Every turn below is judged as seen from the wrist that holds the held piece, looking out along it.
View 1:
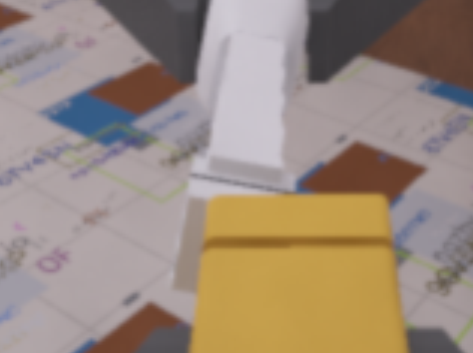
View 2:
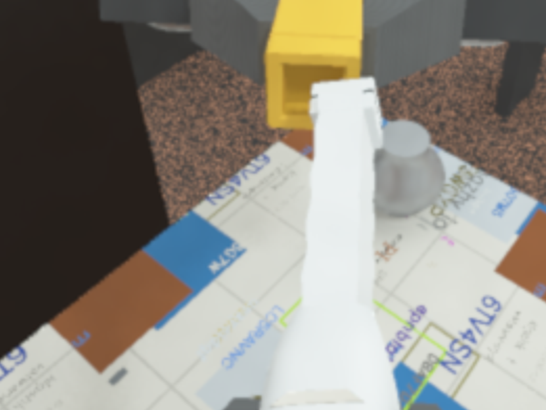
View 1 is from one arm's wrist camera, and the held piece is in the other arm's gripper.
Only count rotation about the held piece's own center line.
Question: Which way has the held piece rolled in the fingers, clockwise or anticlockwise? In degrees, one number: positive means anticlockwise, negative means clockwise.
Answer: +12
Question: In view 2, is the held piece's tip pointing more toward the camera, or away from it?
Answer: Away
